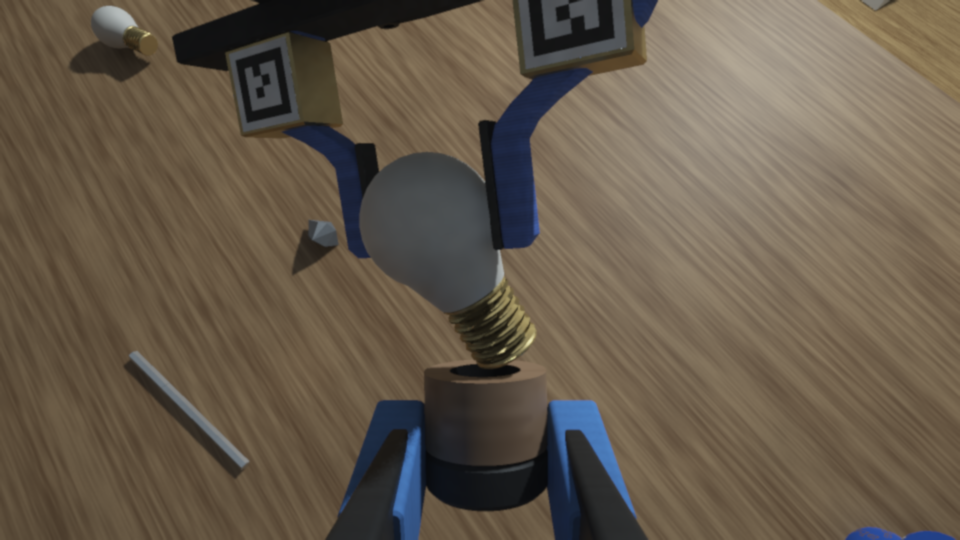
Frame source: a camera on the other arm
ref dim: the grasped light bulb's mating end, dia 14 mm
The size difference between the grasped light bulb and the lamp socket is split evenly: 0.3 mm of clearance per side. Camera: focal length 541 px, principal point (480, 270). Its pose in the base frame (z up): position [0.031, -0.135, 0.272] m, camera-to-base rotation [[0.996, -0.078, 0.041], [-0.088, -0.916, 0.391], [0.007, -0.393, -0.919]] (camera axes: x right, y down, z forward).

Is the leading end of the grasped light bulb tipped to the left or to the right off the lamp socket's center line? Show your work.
Leading end at (507, 347)
30 mm back along its center line: (427, 219)
If it were straight, that would be at (504, 195)
The difference has a component of 75.2 px to the left
At about 5.27 px/mm, that's 75.2 / 5.27 = 14.3 mm
Its tail end leans asin(14.3 / 30) = 28° that way, so its leading end points to the right
Answer: right
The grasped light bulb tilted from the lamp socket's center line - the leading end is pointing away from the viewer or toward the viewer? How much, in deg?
away, 19 degrees
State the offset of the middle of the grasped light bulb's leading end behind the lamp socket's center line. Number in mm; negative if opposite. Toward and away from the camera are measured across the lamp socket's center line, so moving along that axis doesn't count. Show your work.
Leading end at (507, 347), lamp socket at (485, 369)
Gap along the axis ≈ 5.0 mm
Pushed straight in, it lands at (507, 372)
Its miss has a component of 3.4 px toward the viewer
Scale that way ≈ 0.99 px/mm
Offset = 3.4 / 0.99 = 3.4 mm
Answer: -3.4
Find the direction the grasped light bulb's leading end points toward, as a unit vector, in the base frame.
[0.44, -0.68, -0.58]
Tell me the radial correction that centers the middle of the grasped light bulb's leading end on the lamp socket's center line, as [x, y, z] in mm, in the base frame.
[-4.3, 1.7, -3.3]
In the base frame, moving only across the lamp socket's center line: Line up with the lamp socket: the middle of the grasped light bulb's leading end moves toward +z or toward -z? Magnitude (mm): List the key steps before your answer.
Move to the right ≈ -4.5 mm, along [1.00, -0.08, 0.04]
Move away from the viewer ≈ 3.4 mm, along [0.07, 0.40, -0.91]
z: -4.5 × 0.04 + 3.4 × -0.91 = -3.3 mm
Answer: -z, 3.3 mm
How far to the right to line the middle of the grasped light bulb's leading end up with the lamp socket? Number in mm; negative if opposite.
-4.5
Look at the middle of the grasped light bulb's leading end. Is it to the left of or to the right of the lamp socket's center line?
right
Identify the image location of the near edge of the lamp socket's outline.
(484, 377)
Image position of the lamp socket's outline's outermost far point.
(485, 363)
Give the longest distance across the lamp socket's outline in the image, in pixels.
71 px
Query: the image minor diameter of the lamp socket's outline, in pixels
14 px
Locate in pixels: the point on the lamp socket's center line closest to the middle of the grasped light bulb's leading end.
(484, 345)
